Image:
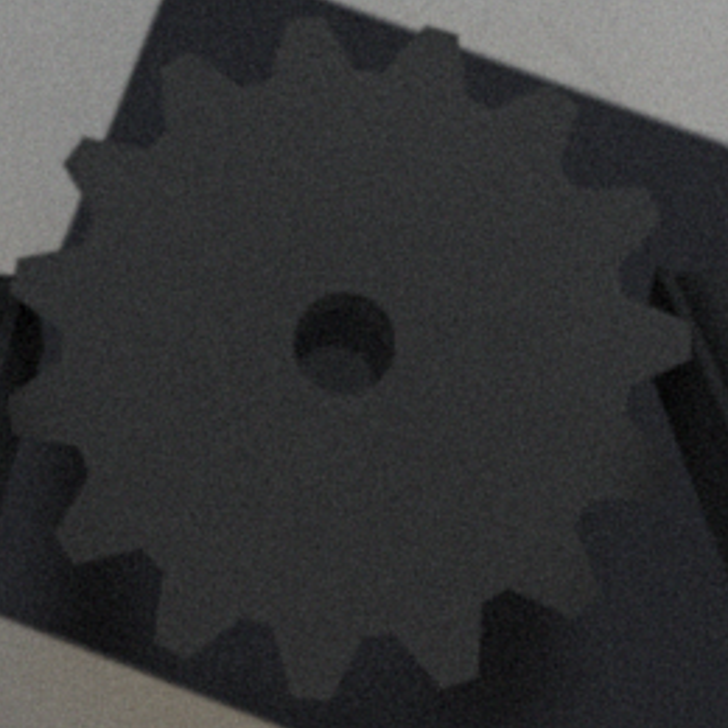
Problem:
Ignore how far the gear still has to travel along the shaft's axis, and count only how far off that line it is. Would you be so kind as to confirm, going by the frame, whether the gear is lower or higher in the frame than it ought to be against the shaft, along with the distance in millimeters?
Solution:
Higher, 2.6 mm
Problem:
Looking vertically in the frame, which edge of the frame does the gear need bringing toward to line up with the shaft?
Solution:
The bottom edge
